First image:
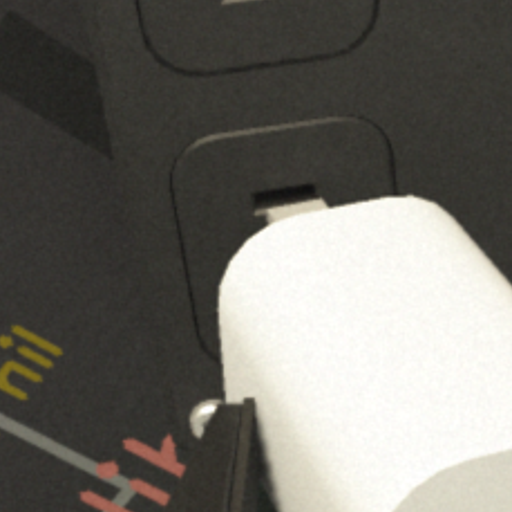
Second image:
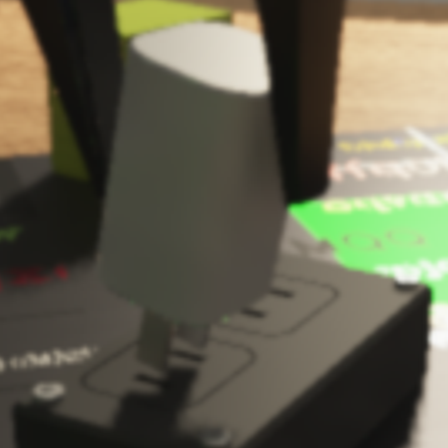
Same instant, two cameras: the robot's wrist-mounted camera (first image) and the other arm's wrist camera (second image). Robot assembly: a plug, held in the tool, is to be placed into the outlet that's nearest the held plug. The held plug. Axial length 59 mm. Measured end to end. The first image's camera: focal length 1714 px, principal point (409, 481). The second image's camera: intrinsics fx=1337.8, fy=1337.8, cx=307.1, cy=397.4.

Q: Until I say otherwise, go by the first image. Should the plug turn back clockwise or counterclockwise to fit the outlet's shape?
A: counterclockwise

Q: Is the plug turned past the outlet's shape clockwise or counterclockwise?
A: clockwise

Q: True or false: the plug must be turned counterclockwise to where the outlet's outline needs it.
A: True

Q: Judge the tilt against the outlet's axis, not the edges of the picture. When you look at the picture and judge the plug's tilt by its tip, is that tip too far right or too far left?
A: The tip is too far left.

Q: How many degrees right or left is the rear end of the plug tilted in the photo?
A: 12° right.

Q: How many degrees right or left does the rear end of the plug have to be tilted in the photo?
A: 12° left.
